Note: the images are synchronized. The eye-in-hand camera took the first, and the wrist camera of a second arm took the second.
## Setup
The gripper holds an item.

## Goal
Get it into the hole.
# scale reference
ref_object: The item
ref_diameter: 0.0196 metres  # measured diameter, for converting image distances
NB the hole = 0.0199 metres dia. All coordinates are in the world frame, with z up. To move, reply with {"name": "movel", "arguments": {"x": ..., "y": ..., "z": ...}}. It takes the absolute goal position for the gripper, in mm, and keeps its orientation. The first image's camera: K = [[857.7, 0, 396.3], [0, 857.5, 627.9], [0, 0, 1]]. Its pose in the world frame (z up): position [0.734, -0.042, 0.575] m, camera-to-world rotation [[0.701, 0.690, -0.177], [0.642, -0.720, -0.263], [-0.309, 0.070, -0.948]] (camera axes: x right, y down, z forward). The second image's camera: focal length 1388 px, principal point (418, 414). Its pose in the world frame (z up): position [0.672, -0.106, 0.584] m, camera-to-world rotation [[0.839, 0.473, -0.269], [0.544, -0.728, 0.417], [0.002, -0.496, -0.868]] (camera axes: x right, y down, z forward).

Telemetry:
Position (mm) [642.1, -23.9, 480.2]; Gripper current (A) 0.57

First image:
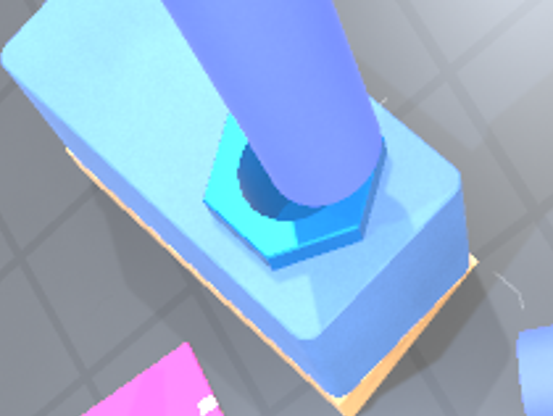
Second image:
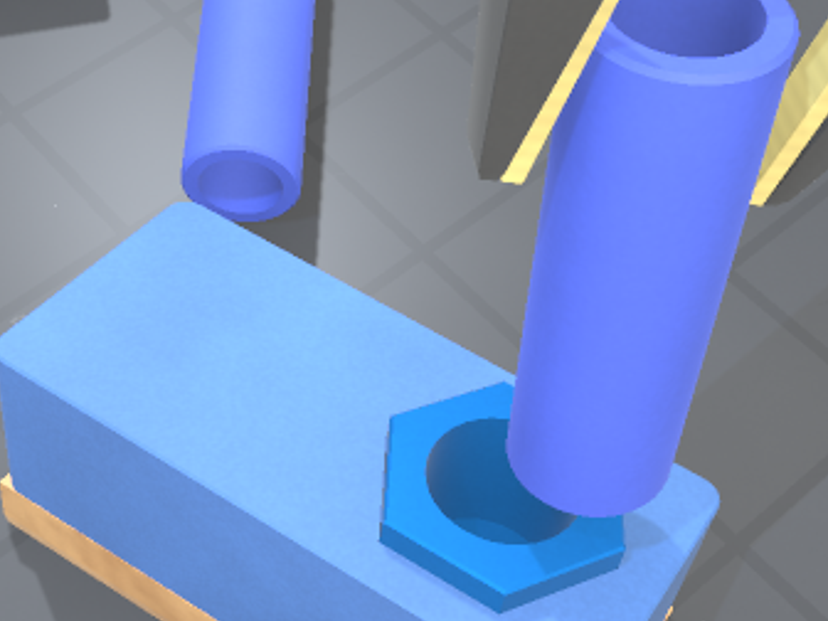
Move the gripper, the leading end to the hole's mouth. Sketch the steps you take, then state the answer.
Now at [642.1, -23.9, 480.2]
Move by [-7.9, -5.1, -7.6]
x: 642.1 - 7.9 = 634.2
y: -23.9 - 5.1 = -29.0
z: 480.2 - 7.6 = 472.6
Answer: {"name": "movel", "arguments": {"x": 634.2, "y": -29.0, "z": 472.6}}
